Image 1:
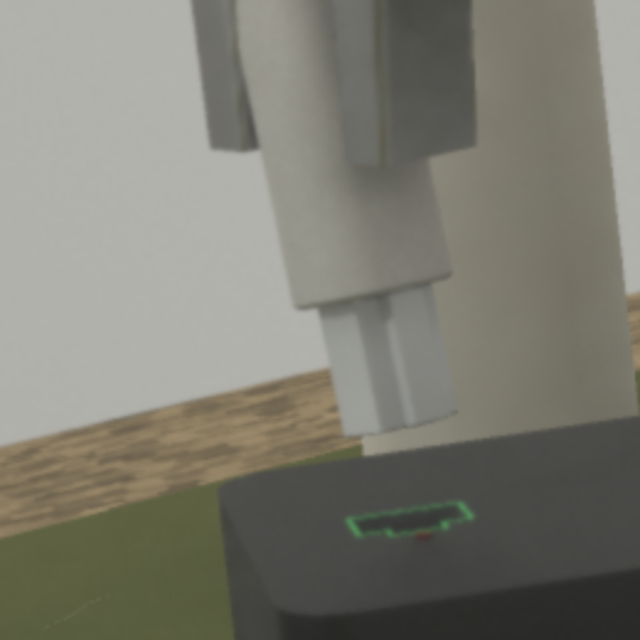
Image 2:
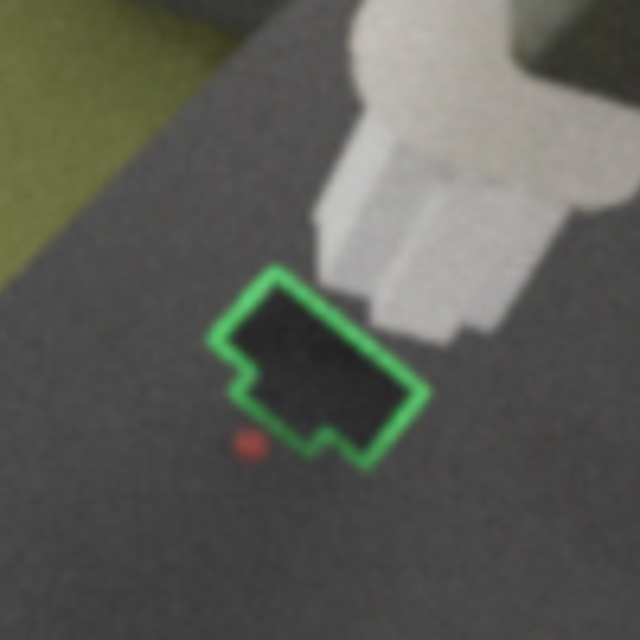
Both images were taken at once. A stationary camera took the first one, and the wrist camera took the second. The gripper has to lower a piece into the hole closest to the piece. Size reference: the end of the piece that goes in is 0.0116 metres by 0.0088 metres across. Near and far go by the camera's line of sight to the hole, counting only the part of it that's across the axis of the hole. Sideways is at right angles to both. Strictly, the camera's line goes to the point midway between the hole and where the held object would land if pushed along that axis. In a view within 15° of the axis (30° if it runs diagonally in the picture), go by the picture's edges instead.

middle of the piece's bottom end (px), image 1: [402, 425]
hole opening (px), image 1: [409, 519]
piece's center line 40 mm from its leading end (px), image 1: [328, 78]
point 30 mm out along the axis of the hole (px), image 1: [379, 253]
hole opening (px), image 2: [319, 366]
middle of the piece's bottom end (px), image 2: [403, 271]
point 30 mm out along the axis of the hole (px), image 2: [495, 104]
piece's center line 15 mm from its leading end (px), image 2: [495, 107]
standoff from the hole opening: 9.9 mm
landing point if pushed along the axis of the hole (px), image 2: [350, 348]
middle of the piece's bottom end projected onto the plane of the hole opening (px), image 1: [412, 512]

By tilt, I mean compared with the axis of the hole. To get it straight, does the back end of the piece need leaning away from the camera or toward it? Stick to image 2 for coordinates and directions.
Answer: Toward the camera

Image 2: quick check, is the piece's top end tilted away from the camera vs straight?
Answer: yes

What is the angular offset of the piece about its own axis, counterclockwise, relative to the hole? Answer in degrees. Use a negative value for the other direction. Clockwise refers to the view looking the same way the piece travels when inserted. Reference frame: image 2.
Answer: 31

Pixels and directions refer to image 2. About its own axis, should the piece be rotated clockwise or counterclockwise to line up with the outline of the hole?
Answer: clockwise

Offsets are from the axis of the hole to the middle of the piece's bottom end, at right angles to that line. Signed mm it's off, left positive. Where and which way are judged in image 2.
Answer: -1.0 mm

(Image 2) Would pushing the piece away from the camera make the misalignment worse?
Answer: Yes

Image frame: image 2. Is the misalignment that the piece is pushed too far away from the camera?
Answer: Yes
